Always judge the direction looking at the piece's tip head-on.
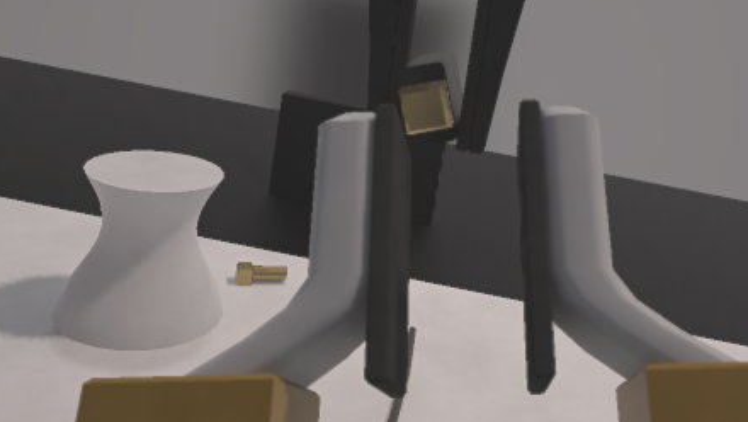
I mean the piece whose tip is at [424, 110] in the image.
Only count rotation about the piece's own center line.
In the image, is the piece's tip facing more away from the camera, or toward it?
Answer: Toward
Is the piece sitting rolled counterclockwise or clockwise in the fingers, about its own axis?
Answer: Counterclockwise
